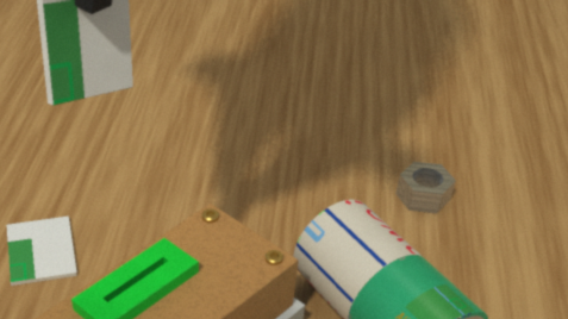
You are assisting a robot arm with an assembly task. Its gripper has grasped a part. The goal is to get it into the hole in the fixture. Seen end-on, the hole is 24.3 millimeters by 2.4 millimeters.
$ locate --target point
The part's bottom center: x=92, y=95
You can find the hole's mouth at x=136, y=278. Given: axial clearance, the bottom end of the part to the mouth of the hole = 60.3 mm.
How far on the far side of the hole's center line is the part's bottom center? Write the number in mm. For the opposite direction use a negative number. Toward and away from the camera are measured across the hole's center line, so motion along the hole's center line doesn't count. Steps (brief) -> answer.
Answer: Bottom at x=92, y=95, hole at x=136, y=278
Gap along the axis ≈ 60.3 mm
Pushed straight in, it lands at x=115, y=272
Its miss has a component of 8.9 px away from the camera
Scale that way ≈ 2.37 px/mm
Offset = 8.9 / 2.37 = 3.8 mm
So: 3.8
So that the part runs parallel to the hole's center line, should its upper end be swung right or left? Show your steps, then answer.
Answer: Bottom at x=92, y=95
10 mm back along its center line: x=88, y=52
If it were straight, that would be at x=87, y=57
The difference has a component of 2.1 px right
At about 4.34 px/mm, that's 2.1 / 4.34 = 0.5 mm
Its upper end leans asin(0.5 / 10) = 3° that way, so its bottom points left
So: Left
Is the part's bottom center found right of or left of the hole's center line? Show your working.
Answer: Bottom at x=92, y=95, hole at x=136, y=278
Gap along the axis ≈ 60.3 mm
Pushed straight in, it lands at x=115, y=272
Its miss has a component of 20.3 px left
Scale that way ≈ 3.36 px/mm
Offset = 20.3 / 3.36 = 6.0 mm
So: Left
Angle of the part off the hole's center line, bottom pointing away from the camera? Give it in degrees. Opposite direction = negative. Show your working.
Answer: If it were straight, the part would be seen about 58° from end-on
It's seen about 76° from end-on
Its upper end leans 76 - 58 = 18° away from the camera, so its bottom points towards the camera
So: -18
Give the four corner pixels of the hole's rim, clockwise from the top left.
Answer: x=102, y=298, x=163, y=256, x=168, y=260, x=107, y=302
